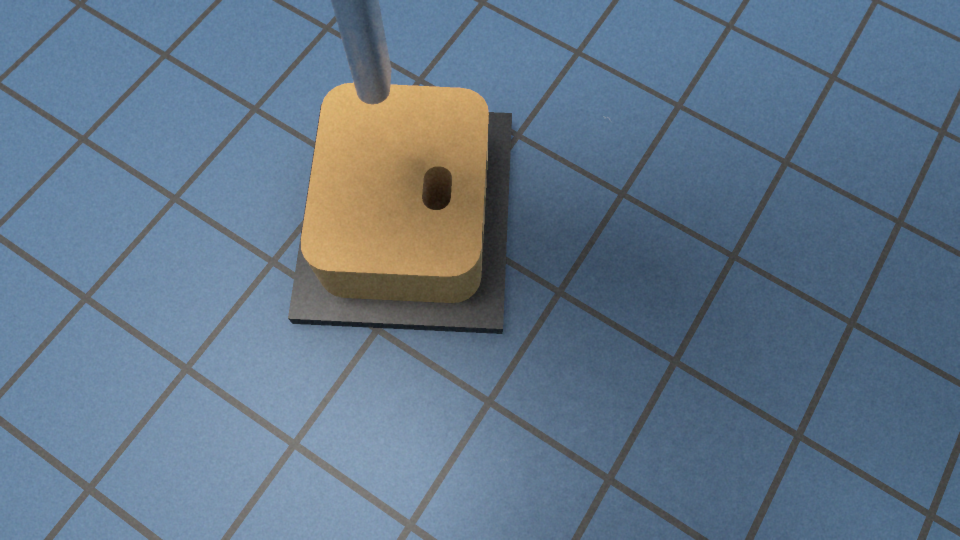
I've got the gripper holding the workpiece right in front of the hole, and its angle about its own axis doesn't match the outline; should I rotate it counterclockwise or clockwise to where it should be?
Rotate it 2° clockwise.

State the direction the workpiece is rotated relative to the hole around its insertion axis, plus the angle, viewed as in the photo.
counterclockwise, 2°

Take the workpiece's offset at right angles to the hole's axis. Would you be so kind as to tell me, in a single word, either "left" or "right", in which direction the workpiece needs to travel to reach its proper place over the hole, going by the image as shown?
right

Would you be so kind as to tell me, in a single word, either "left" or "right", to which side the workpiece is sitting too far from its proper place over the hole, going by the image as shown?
left

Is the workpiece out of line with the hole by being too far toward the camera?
No
